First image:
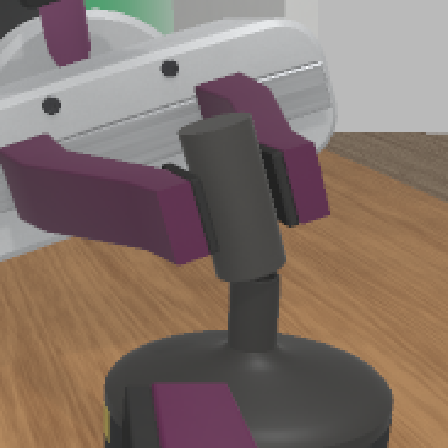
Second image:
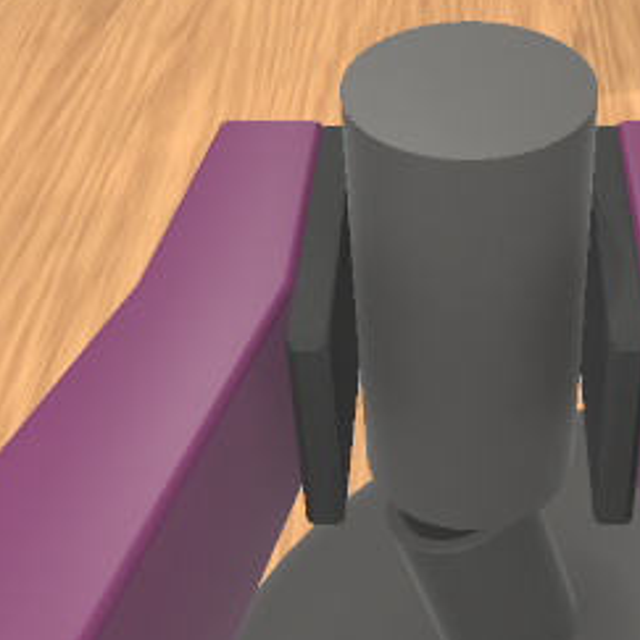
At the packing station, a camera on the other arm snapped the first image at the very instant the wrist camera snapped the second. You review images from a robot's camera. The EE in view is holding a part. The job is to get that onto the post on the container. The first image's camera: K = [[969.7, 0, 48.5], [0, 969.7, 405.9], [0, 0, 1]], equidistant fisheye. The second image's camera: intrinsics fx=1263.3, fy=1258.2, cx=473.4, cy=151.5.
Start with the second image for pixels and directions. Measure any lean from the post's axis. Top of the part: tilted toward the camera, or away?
Toward

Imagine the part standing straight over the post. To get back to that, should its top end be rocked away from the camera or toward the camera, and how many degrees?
Away from the camera, 7.1 degrees.

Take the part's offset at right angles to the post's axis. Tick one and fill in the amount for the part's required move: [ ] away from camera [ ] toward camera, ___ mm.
Toward camera, 1 mm

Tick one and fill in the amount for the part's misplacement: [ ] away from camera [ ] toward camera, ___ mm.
Away from camera, 1 mm

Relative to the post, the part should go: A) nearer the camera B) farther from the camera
A

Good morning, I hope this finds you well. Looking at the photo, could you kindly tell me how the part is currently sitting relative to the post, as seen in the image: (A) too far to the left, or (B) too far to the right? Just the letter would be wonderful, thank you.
B

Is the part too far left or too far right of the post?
right

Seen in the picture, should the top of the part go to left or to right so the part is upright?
left

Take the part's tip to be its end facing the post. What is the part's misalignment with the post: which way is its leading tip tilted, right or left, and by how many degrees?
Left, 14.2 degrees
